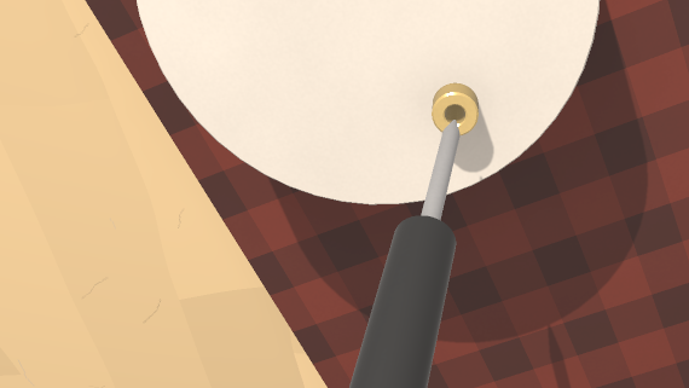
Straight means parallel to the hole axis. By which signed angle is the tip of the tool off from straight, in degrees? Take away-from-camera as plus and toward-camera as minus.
-9°

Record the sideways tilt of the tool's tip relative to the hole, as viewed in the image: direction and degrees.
Right, 6°
